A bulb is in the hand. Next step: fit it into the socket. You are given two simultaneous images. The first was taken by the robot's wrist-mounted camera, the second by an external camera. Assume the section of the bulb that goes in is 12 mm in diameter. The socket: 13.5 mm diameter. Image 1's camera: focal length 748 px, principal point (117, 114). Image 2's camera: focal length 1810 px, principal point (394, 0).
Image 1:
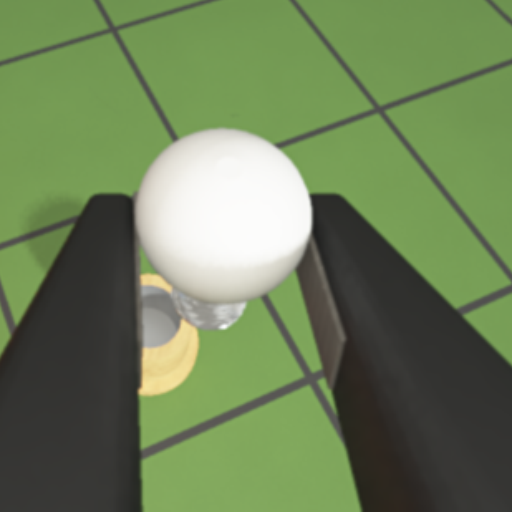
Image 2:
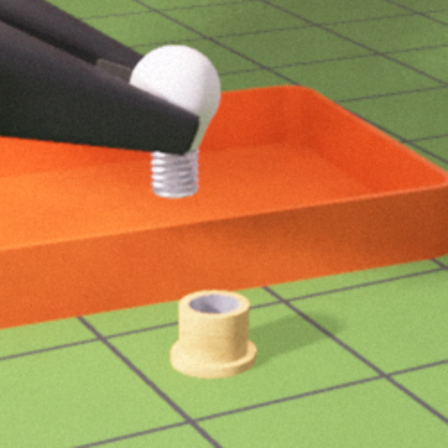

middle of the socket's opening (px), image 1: (148, 315)
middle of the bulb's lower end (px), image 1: (208, 296)
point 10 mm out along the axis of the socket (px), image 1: (150, 295)
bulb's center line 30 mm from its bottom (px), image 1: (224, 199)
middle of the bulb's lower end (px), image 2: (174, 191)
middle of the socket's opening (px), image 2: (214, 304)
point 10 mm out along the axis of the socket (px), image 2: (214, 268)
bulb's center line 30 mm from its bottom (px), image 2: (175, 75)
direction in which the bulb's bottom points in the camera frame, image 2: [-0.03, 0.98, 0.20]
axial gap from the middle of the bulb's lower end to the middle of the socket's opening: 34 mm
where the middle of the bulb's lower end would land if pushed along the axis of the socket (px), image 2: (174, 317)
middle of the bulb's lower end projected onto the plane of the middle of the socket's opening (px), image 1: (191, 368)
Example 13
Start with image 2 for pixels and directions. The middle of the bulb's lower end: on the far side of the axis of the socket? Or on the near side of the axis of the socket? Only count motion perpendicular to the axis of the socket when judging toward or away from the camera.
near side
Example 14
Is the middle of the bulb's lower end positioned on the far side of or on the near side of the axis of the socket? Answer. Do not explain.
near side
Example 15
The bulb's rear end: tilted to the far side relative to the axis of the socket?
yes
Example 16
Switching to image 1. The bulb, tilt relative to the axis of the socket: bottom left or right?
right
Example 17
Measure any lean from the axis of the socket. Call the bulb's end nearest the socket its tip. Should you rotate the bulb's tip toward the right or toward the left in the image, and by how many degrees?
Toward the left, 2°
